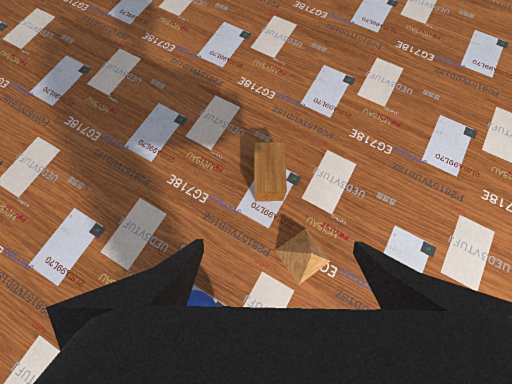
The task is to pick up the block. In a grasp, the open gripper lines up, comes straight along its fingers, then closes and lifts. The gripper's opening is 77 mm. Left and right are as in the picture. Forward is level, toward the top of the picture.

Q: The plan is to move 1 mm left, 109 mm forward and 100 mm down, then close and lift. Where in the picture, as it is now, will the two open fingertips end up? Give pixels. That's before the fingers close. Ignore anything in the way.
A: (230, 146) and (304, 147)

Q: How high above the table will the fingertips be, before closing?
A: 45 mm

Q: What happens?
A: The fingers miss it, and close on air.

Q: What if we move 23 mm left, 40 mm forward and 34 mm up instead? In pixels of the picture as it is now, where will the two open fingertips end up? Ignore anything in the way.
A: (139, 144) and (319, 146)

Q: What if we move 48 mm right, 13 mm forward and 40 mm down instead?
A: (287, 230) and (399, 232)
